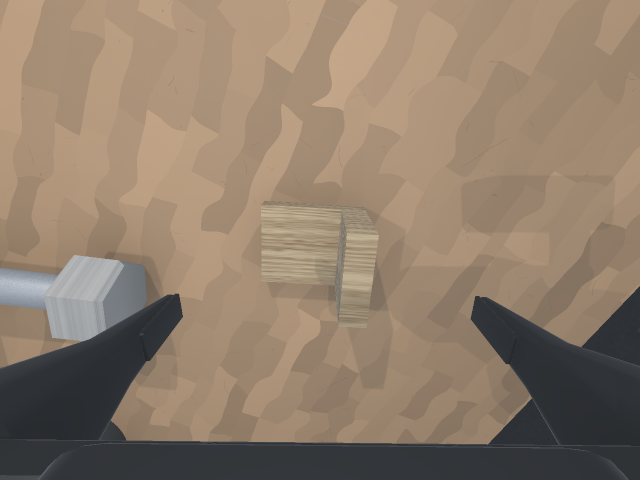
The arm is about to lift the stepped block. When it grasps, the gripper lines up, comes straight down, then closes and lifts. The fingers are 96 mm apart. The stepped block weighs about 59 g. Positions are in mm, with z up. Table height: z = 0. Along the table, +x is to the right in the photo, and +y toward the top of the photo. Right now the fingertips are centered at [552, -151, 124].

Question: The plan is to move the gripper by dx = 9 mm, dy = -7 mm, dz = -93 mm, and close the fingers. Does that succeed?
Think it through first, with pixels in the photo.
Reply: Open fingertips: [262, 234] and [415, 235]
Their height above the table: 31 mm
Way in: clear.
The fingers overlap it by 31 mm from their tips.
Width at the pads: 16 mm
Once gripped, the pads press on it head-on.
Weight: about 59 g
Center of mass: [330, 253], 22 mm horizontally from the middle of where it's gripped
The pads can hold that.
Answer: Yes
